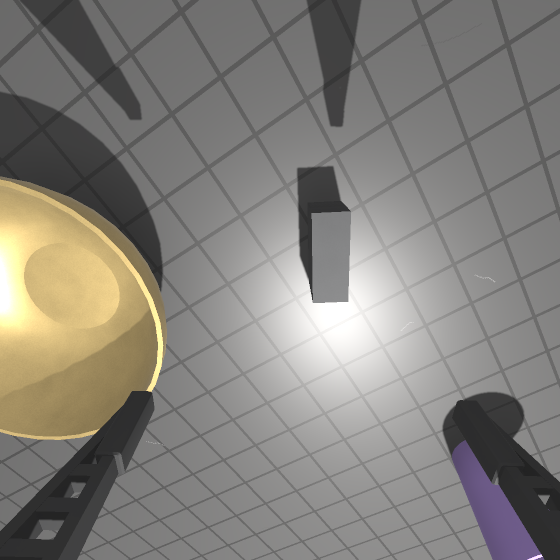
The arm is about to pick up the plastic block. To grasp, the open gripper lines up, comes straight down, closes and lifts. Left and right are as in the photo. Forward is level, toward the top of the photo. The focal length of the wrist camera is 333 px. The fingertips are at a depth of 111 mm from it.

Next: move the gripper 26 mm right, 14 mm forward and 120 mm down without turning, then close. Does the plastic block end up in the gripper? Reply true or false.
true

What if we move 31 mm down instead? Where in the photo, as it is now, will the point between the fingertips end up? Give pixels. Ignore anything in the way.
(299, 350)

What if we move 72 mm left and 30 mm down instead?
(127, 351)

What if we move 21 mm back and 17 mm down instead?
(300, 414)

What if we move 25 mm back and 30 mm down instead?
(298, 399)

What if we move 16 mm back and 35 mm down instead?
(298, 374)

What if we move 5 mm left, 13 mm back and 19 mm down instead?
(287, 394)

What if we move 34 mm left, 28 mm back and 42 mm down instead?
(226, 386)

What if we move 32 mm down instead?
(299, 348)
